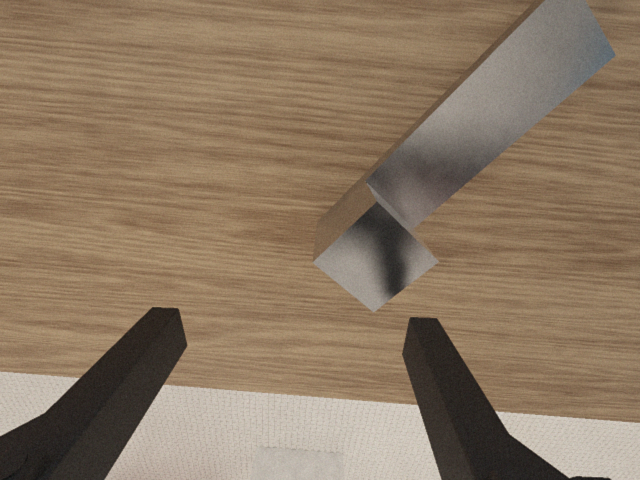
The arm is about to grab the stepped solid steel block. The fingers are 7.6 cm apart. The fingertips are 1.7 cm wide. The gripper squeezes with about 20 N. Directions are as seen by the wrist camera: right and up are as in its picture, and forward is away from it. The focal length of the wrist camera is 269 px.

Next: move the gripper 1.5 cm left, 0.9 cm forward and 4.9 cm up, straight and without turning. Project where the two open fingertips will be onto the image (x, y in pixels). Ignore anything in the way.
[154, 190] and [356, 197]

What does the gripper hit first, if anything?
The stepped solid steel block

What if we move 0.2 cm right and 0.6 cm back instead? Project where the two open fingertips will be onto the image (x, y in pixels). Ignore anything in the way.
[181, 334] and [418, 343]

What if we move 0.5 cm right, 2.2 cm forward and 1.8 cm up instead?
[220, 268] and [399, 275]

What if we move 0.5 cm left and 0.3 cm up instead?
[168, 320] and [389, 329]
